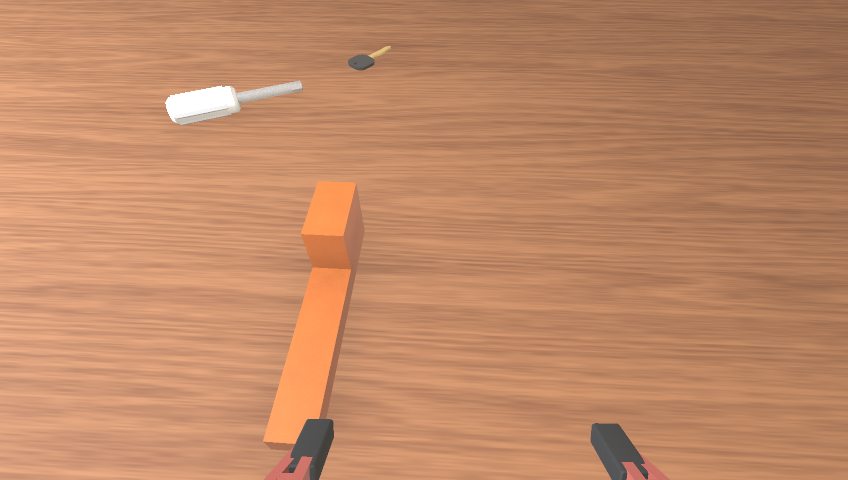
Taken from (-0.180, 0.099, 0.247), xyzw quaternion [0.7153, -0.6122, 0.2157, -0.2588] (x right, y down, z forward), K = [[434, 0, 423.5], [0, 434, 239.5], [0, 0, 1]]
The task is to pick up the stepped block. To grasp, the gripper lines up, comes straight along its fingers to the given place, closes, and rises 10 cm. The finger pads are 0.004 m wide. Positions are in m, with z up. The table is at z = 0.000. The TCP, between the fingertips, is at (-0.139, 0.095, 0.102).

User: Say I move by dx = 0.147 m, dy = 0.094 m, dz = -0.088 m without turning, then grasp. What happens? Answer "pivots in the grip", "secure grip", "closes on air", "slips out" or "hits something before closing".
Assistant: secure grip

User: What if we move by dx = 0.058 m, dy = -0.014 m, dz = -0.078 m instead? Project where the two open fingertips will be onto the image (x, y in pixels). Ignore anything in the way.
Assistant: (413, 365) and (565, 367)

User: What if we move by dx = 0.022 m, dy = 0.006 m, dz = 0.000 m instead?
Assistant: (334, 360) and (566, 363)

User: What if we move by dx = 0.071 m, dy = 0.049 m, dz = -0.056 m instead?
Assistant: (301, 306) and (453, 308)
